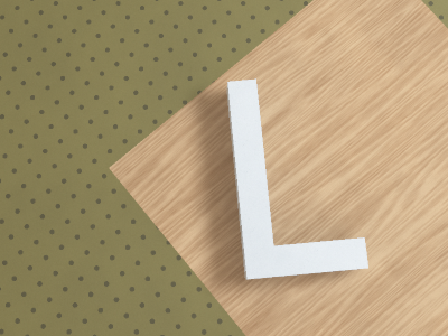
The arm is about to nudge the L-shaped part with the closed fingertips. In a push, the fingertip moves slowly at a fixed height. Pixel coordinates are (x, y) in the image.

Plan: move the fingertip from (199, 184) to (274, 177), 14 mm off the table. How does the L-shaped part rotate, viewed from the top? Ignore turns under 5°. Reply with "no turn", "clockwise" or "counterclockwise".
clockwise
